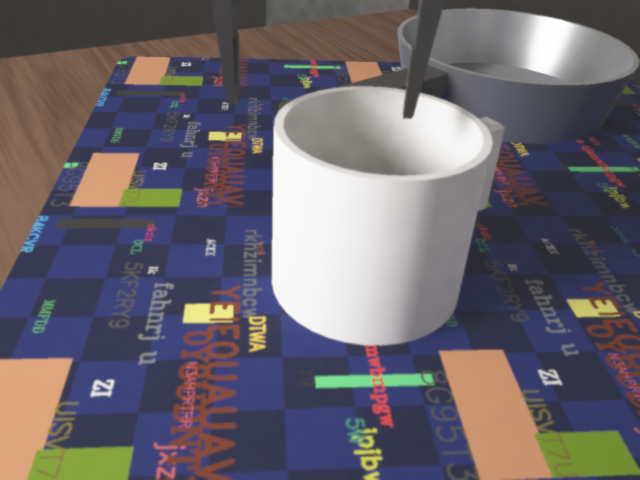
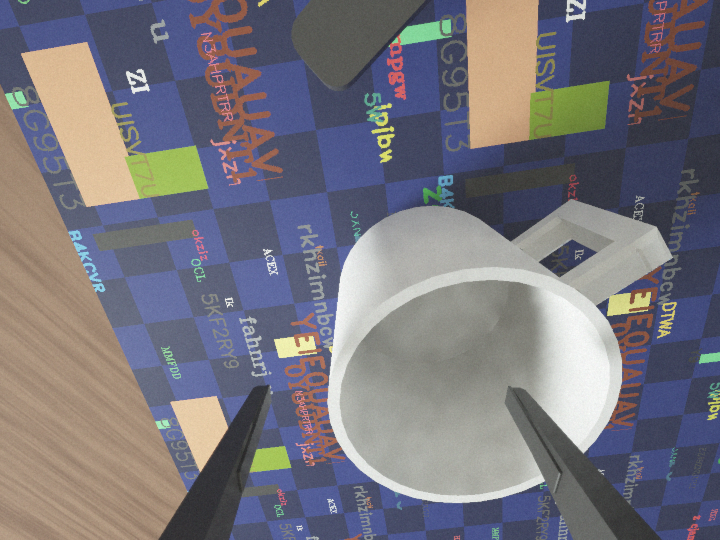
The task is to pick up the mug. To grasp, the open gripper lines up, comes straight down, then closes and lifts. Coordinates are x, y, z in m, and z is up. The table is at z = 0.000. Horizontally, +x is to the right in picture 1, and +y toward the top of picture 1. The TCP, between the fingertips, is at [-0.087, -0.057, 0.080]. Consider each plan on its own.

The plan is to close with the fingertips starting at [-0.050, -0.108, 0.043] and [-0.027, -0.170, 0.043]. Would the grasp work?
No.

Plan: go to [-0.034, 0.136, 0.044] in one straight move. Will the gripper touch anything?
Yes

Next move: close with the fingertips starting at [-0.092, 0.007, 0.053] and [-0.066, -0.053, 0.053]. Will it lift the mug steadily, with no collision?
Yes

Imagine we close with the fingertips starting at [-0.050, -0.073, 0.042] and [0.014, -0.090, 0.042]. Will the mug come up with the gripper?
Yes

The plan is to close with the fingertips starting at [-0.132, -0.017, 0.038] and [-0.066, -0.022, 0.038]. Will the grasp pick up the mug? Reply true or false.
false

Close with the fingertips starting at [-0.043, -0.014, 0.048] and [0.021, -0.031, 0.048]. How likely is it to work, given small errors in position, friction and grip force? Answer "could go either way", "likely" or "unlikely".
could go either way

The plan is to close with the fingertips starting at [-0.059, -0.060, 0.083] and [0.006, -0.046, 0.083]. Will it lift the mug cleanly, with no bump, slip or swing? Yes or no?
No

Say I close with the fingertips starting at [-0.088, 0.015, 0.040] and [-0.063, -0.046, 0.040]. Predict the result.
It's held firmly, and lifts cleanly.

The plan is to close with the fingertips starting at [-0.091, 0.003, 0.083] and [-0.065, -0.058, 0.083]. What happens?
The fingers miss it, and close on air.
